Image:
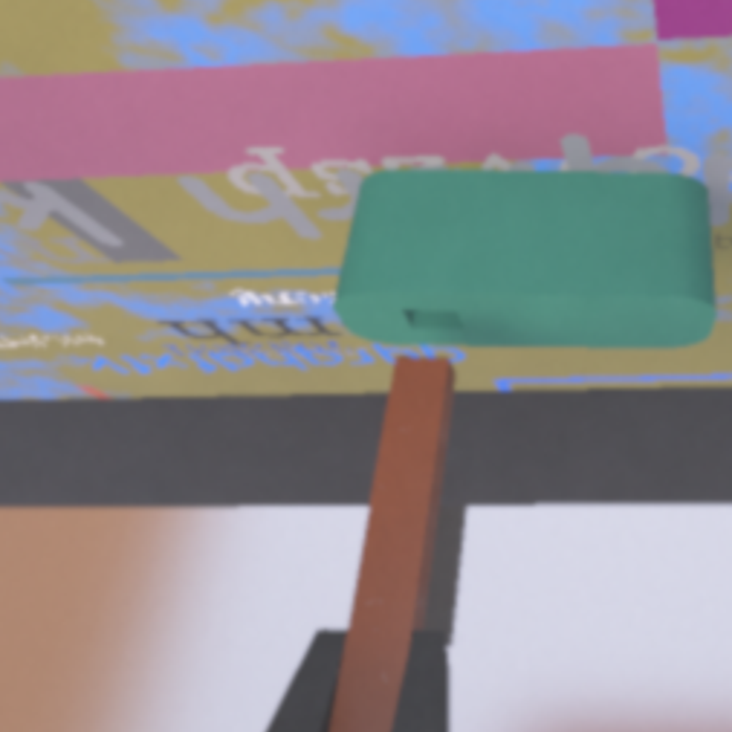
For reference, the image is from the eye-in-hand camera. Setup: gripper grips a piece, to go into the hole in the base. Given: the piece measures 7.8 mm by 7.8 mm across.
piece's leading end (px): [426, 363]
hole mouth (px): [433, 319]
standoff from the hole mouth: 6.5 mm
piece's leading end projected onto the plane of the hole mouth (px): [433, 319]
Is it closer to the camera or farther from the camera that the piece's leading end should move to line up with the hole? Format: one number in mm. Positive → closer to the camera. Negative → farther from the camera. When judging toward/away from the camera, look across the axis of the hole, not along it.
0.0
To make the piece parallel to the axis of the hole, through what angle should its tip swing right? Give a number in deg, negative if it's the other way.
0
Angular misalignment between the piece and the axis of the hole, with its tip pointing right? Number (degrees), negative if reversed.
0
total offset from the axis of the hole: 0.0 mm
